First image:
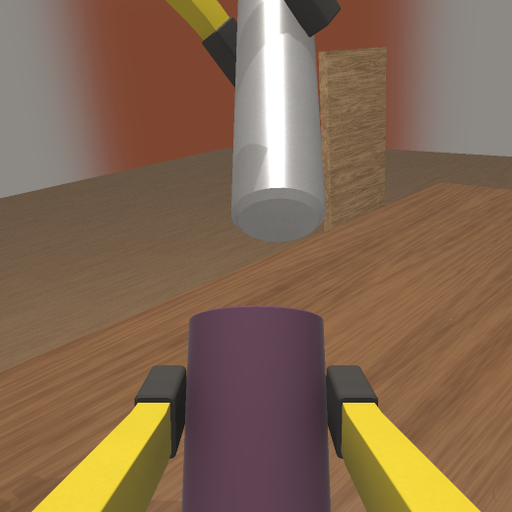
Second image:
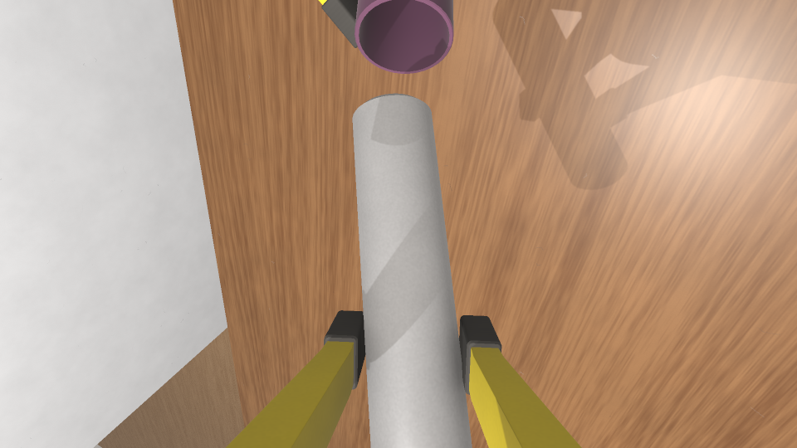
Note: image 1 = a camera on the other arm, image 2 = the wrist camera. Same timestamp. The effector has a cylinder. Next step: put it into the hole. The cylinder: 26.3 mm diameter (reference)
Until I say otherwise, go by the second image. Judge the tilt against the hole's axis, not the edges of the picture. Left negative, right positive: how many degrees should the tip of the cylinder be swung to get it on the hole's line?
7°
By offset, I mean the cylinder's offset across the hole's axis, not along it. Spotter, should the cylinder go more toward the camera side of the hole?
Yes
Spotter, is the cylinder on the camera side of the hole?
No
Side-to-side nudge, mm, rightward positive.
3 mm
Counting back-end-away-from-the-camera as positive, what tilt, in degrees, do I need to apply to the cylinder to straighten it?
-6 degrees
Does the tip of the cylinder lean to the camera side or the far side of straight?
It leans to the camera side, by 6°.
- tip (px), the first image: x=278, y=221
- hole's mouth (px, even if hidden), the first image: x=256, y=320
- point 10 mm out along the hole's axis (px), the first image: x=256, y=283
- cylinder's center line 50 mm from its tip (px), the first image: x=276, y=89
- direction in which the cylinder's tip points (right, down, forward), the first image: [-0.01, 0.89, -0.46]
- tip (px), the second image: x=391, y=113
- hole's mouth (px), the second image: x=403, y=38
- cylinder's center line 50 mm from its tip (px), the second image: x=404, y=259
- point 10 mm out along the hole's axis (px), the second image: x=402, y=60
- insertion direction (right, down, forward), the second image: [0.04, -0.90, 0.43]
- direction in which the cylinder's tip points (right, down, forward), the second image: [-0.08, -0.94, 0.32]
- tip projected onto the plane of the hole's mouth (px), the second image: x=395, y=50
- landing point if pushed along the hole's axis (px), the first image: x=279, y=322
